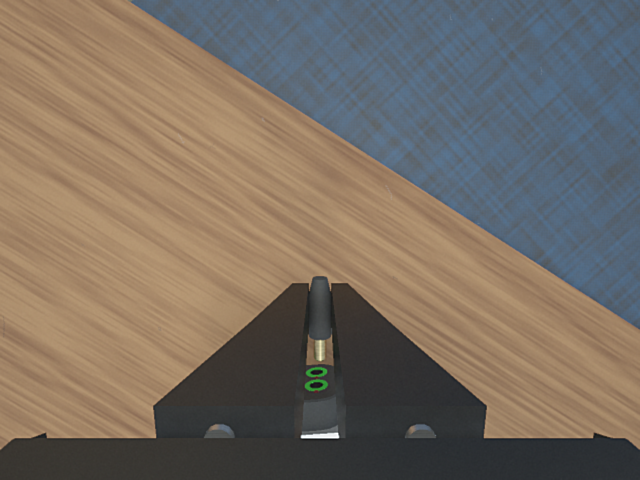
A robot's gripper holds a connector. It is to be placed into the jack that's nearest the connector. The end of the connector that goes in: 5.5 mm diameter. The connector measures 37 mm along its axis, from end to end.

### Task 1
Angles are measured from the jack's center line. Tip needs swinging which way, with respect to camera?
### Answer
Toward the camera.
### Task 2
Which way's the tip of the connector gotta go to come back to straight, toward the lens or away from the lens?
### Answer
Toward
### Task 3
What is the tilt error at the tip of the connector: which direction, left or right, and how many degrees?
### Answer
Left, 4°
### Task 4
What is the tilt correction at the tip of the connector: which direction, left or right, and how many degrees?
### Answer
Right, 4°
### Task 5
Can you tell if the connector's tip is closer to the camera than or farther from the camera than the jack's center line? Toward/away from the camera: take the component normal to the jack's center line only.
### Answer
Closer
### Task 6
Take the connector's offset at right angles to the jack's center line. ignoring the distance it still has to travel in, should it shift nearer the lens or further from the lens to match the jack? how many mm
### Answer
further from the lens, 2.2 mm
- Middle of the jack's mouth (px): [316, 385]
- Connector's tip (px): [319, 358]
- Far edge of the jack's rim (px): [316, 381]
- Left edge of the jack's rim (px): [309, 385]
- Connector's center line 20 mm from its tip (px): [319, 315]
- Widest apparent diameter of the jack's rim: 14 px
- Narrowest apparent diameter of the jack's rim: 7 px
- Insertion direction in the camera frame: [0.08, 0.99, 0.07]
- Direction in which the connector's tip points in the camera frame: [0.00, 0.98, 0.19]
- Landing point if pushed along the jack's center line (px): [322, 387]
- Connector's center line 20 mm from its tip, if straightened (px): [316, 313]
